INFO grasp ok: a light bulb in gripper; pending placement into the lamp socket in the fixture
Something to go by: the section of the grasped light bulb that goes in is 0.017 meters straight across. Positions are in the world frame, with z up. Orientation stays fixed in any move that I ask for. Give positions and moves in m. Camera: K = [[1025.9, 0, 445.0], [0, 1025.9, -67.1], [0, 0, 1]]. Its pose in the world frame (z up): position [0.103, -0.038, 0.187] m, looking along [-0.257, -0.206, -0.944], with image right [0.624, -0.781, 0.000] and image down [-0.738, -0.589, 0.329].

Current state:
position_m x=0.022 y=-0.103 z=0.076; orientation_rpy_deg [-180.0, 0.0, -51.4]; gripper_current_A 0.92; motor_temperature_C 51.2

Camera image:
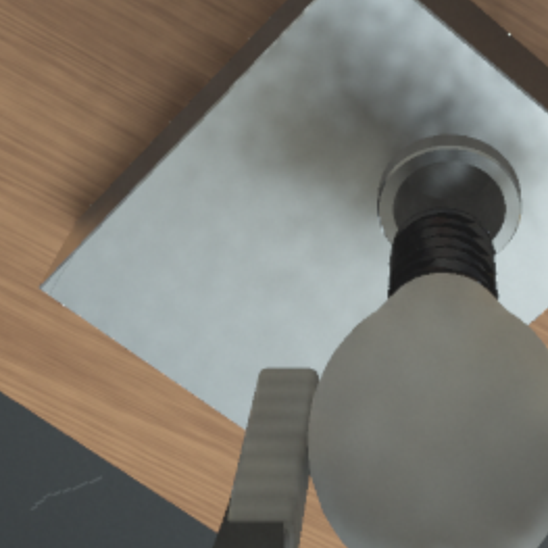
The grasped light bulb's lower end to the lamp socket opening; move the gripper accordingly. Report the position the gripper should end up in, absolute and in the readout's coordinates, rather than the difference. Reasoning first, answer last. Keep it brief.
Now at x=0.022 y=-0.103 z=0.076
Move by x=0.004 y=0.001 z=-0.005
x: 0.022 + 0.004 = 0.026
y: -0.103 + 0.001 = -0.102
z: 0.076 - 0.005 = 0.071
Answer: x=0.026 y=-0.102 z=0.071
